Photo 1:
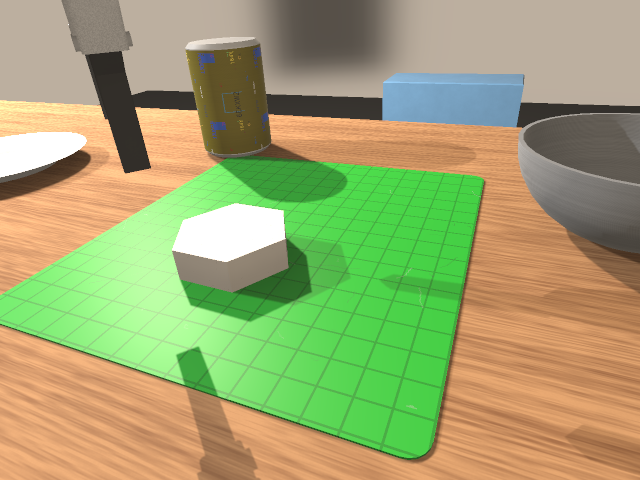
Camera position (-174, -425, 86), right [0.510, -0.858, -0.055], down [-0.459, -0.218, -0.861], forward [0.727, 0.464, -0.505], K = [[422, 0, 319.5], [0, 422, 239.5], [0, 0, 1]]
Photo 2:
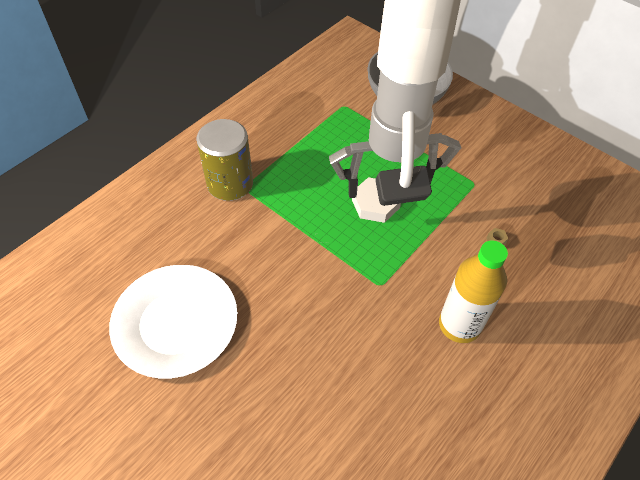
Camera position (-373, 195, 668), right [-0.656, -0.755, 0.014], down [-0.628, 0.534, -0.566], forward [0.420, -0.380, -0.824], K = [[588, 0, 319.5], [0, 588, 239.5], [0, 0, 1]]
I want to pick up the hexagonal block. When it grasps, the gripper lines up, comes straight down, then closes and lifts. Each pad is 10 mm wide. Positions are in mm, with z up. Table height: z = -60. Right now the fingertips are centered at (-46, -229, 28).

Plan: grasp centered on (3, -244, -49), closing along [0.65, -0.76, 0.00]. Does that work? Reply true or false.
true
